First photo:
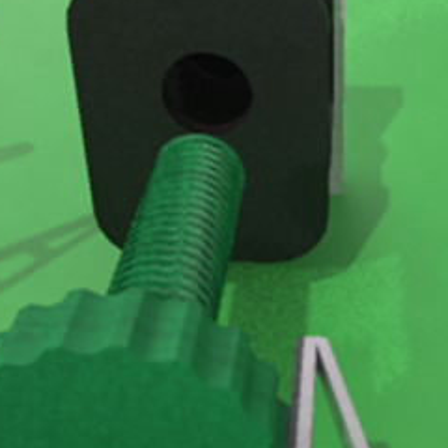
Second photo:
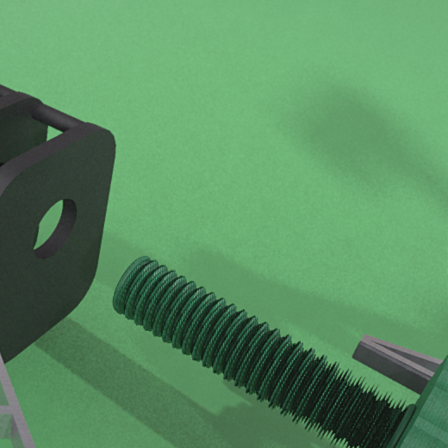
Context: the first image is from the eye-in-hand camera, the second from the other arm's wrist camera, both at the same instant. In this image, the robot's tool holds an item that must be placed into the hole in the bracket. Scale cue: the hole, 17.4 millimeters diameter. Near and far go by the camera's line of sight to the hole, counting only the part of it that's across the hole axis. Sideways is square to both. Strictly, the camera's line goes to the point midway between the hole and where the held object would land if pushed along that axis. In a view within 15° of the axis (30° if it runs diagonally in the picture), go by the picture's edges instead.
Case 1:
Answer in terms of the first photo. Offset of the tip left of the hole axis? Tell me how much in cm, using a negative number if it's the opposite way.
-0.27
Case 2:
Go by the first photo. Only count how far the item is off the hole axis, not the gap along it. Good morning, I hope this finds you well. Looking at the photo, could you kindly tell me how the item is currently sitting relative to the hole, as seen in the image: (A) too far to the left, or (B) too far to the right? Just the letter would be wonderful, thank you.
B
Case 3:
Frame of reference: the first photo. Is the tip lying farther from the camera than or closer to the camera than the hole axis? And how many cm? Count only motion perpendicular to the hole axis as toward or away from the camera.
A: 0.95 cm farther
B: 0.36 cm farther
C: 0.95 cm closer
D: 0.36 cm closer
B
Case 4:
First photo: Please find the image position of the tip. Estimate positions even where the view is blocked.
[200, 172]
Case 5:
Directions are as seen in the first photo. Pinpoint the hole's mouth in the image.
[207, 95]
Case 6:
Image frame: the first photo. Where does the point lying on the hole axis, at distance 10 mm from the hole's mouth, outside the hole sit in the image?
[200, 117]
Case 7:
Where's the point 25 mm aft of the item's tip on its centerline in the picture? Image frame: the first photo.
[178, 251]
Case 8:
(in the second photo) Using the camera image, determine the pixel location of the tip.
[130, 282]
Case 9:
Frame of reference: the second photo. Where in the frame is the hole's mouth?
[55, 229]
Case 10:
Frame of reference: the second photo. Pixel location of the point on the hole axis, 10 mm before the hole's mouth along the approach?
[86, 247]
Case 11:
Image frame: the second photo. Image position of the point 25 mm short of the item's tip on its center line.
[223, 338]
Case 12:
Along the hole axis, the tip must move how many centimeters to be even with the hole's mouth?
2.30 cm
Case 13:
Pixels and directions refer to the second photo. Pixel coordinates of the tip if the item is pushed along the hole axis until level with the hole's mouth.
[57, 239]
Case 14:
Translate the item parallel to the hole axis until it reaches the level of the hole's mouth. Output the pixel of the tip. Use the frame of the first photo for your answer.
[216, 115]
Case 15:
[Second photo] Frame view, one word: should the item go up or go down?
up
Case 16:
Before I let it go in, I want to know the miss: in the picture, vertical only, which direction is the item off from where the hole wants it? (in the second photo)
Down
